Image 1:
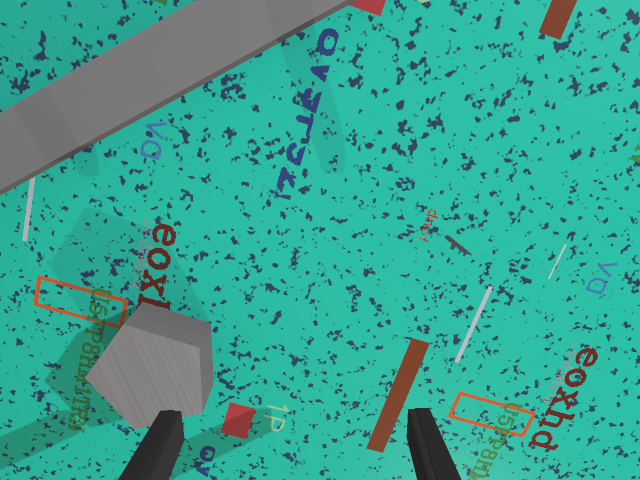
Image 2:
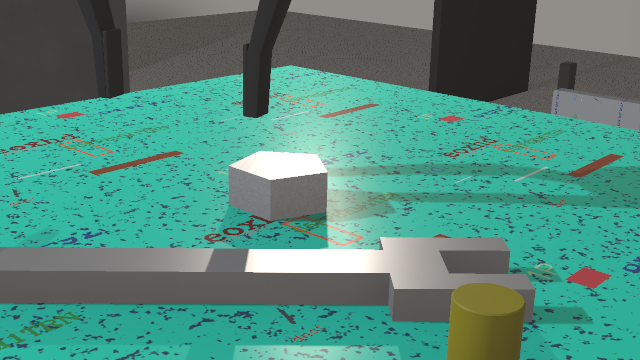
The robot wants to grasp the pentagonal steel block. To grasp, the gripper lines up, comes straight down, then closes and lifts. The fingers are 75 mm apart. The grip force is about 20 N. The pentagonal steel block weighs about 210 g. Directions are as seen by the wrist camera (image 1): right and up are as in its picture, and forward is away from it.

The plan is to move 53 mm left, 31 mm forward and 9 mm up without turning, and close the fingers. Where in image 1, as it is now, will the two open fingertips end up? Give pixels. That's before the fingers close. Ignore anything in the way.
[75, 372] and [260, 370]

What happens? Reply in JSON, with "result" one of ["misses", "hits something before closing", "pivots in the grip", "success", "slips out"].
{"result": "success"}

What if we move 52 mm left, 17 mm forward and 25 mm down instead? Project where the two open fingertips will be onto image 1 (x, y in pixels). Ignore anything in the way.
[56, 474] and [257, 472]

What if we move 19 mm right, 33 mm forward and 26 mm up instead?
[254, 329] and [438, 327]

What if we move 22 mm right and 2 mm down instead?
[248, 432] and [472, 430]

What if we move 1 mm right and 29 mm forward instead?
[208, 395] and [396, 393]
